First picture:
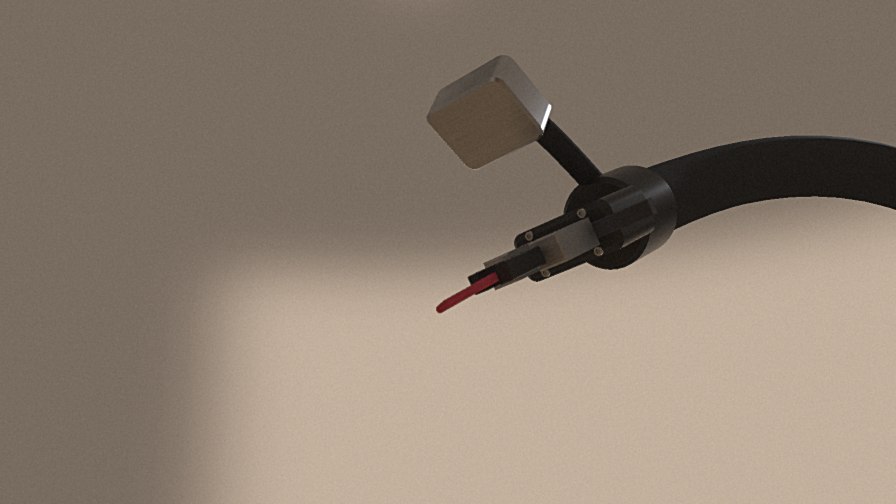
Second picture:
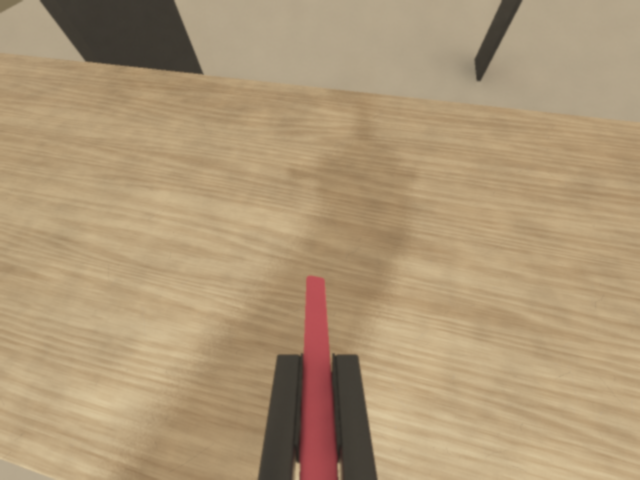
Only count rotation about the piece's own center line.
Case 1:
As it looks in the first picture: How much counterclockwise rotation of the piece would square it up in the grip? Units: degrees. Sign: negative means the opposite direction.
-15.0
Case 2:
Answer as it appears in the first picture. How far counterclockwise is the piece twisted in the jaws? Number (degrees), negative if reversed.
+15.0
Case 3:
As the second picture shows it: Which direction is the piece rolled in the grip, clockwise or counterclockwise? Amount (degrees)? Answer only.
clockwise, 15.0°
